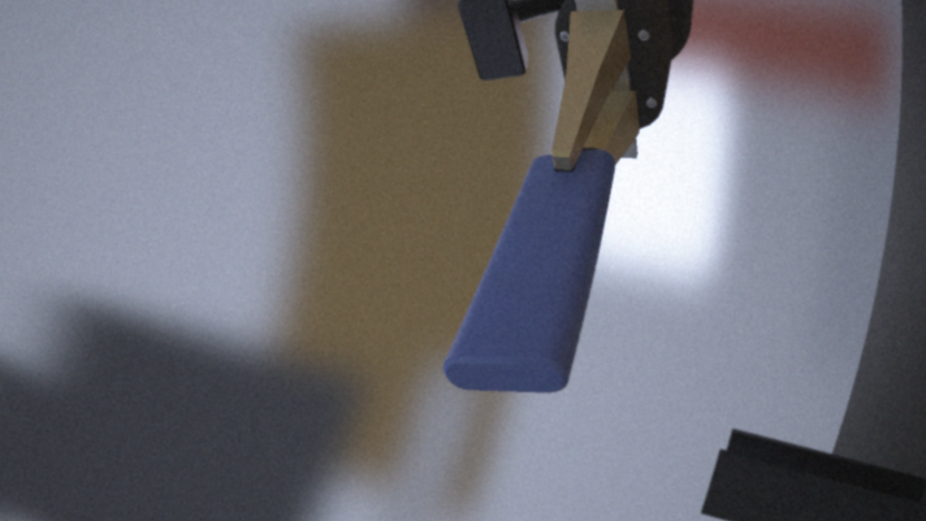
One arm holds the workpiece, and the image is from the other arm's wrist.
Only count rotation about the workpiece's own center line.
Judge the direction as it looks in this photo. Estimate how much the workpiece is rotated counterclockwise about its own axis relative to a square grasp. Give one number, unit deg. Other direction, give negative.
6
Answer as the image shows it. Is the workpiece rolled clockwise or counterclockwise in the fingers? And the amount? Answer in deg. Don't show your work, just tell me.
Counterclockwise, 6°
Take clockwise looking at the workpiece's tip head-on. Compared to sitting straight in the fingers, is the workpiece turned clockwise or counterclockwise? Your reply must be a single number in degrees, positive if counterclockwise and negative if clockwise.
6
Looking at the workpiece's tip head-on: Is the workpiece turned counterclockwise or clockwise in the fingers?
Counterclockwise
